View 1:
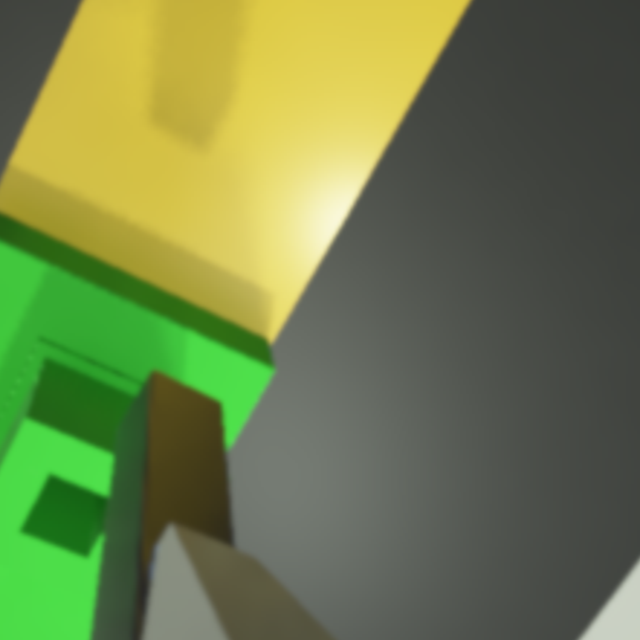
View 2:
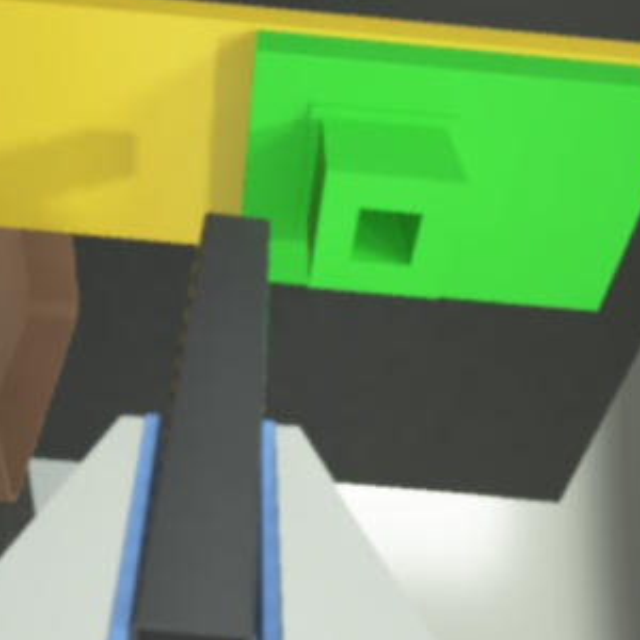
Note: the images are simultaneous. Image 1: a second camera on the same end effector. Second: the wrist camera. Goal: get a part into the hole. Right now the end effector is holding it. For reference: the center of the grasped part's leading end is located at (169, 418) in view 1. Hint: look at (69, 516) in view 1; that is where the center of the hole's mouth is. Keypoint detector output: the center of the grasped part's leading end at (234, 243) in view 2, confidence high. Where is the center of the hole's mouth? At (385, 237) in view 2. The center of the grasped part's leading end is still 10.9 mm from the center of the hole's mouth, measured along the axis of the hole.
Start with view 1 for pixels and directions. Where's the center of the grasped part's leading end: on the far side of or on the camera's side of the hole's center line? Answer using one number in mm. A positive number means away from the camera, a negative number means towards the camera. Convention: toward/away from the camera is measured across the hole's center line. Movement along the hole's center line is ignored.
-22

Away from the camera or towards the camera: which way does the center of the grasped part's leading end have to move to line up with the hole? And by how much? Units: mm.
away, 22 mm

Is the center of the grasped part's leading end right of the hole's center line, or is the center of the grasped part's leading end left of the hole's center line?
right

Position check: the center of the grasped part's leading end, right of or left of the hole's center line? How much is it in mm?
right, 11 mm

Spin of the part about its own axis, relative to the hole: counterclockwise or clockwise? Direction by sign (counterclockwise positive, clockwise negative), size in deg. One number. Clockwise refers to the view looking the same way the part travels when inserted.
-1

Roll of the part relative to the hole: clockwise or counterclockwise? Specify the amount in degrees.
clockwise, 1 deg

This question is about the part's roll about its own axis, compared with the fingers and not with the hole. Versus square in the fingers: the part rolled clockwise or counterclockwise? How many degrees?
clockwise, 1 deg
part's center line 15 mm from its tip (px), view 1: (168, 480)
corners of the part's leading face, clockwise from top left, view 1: (152, 367), (225, 402), (186, 466), (114, 433)
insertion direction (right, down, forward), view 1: [-0.10, -0.37, 0.92]
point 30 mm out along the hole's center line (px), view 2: (409, 360)
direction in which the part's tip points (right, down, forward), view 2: [0.04, -0.56, 0.83]
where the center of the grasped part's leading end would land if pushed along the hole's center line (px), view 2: (238, 206)
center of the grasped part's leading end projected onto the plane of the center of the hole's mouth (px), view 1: (170, 381)
